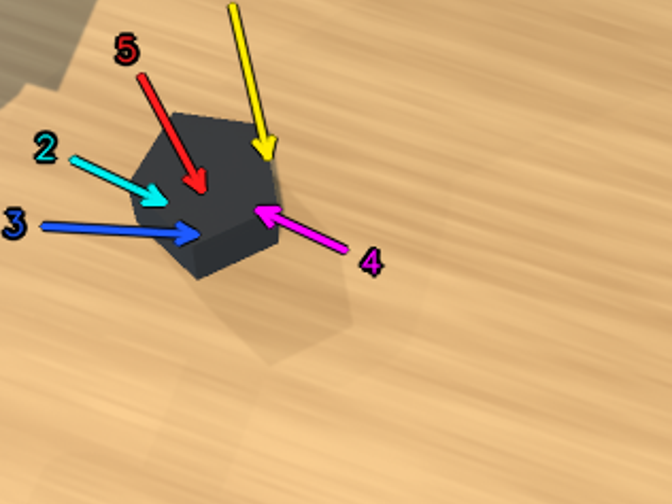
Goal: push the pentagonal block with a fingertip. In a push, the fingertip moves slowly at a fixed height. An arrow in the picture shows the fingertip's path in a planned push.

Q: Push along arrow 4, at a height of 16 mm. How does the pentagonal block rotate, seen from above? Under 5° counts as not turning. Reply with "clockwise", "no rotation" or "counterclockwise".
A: no rotation
